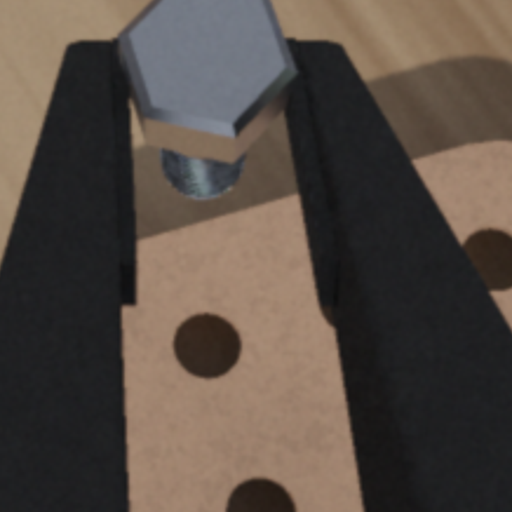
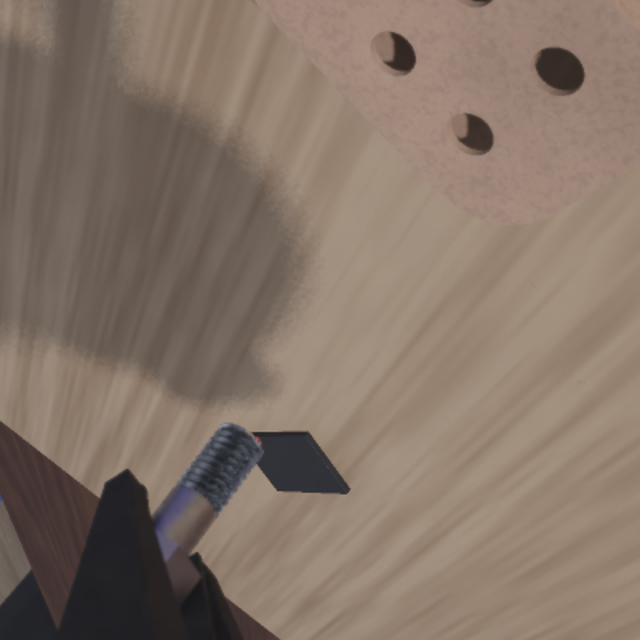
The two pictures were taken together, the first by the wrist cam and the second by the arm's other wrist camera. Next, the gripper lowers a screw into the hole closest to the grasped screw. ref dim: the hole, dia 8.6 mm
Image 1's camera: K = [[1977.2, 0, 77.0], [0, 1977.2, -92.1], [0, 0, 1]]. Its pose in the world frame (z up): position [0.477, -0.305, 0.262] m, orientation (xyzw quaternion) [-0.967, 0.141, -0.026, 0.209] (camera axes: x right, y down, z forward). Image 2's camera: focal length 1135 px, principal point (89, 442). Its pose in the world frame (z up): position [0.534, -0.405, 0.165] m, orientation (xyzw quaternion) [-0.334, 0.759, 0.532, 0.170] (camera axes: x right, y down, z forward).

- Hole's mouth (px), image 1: (207, 344)
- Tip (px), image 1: (202, 159)
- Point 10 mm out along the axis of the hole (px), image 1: (211, 326)
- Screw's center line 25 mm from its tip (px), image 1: (206, 70)
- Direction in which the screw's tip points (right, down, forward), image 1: [0.05, 0.40, 0.91]
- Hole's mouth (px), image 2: (470, 134)
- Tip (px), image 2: (241, 439)
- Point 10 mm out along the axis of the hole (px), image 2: (441, 169)
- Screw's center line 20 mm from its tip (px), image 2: (167, 539)
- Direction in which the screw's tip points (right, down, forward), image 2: [0.59, -0.72, 0.37]
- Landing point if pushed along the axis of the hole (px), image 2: (472, 156)
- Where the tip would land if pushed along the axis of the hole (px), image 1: (174, 328)

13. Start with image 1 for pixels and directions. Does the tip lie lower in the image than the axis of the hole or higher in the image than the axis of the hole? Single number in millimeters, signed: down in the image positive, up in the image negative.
-2.0

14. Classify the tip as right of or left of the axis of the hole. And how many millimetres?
Left, 4.0 mm

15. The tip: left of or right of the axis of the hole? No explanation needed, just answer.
Left

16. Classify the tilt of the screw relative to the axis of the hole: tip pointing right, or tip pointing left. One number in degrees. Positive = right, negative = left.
2
